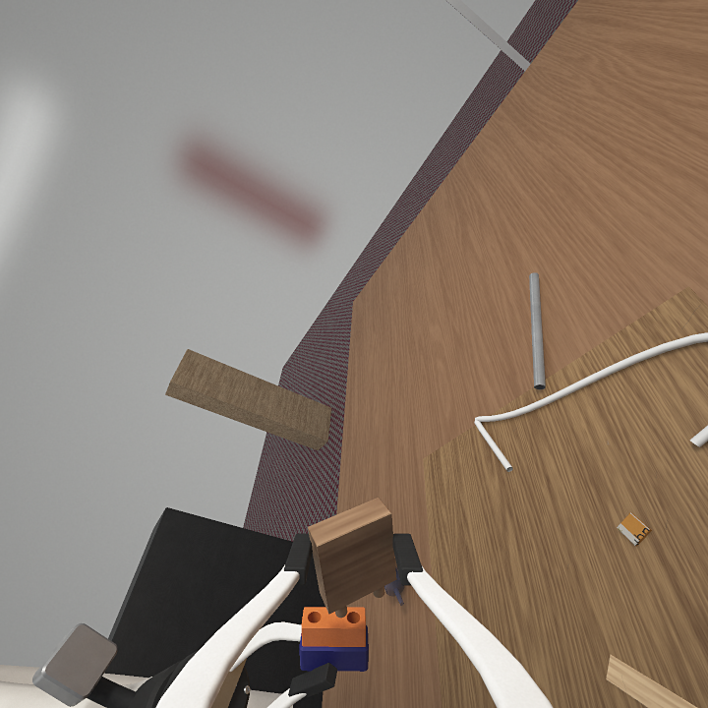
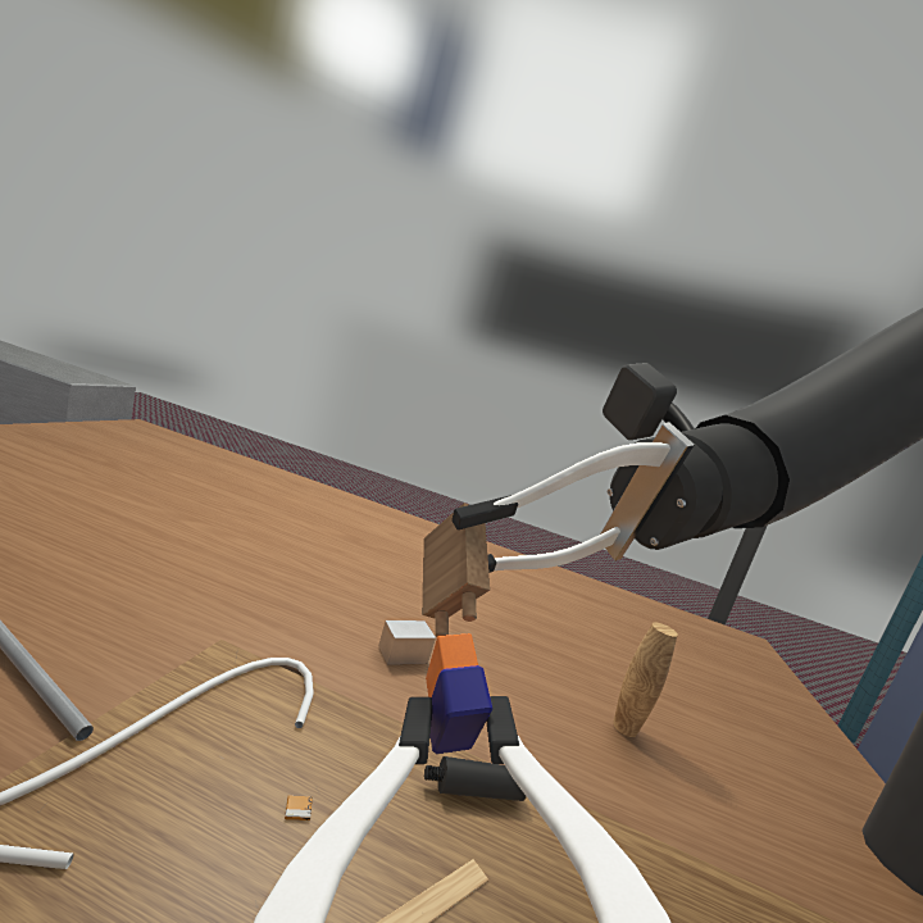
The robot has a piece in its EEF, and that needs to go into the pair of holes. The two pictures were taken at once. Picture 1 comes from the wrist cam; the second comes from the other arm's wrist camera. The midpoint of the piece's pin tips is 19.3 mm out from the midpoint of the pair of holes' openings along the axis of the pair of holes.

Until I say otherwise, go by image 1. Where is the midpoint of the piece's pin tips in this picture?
(360, 602)
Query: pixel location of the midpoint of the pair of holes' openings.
(334, 616)
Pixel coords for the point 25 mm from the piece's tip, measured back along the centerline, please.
(356, 567)
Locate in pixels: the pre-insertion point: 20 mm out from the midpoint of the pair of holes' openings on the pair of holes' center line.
(333, 586)
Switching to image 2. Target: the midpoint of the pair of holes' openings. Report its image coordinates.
(447, 656)
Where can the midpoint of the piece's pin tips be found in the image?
(455, 628)
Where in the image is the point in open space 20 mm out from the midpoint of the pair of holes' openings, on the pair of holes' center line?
(439, 610)
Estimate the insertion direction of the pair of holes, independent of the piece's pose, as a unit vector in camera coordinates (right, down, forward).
[0.18, 0.69, -0.70]
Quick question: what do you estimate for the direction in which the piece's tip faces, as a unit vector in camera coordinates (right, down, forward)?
[0.02, 0.75, -0.66]
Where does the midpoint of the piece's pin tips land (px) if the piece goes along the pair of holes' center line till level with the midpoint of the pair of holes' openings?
(463, 670)
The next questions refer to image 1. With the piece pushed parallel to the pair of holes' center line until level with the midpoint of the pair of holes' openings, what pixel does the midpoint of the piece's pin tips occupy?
(360, 632)
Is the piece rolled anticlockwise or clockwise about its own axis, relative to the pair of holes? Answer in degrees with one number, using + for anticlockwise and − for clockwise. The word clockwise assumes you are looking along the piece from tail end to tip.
+25
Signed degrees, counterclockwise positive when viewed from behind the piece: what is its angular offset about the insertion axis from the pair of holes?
+25
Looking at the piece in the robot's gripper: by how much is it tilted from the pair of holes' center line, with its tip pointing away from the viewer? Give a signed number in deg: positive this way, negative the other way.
+9
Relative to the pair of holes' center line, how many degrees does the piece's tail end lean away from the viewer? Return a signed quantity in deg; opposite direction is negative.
-9
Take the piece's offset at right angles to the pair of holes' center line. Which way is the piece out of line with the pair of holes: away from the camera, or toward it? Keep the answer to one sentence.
It is out of line toward the camera.
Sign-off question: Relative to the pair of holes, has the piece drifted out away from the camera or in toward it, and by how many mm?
In toward the camera, 9.6 mm
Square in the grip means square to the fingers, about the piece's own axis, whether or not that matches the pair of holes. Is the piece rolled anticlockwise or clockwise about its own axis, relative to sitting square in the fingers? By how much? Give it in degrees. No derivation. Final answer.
25° anticlockwise
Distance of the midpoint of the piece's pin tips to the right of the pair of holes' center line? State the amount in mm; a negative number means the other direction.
+14.1
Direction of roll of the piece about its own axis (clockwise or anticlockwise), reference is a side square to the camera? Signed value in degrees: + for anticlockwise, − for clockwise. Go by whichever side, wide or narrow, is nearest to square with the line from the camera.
+19
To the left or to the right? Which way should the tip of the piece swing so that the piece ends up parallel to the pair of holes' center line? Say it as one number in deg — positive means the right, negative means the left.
-6
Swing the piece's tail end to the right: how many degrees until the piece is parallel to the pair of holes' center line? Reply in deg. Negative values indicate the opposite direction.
+6
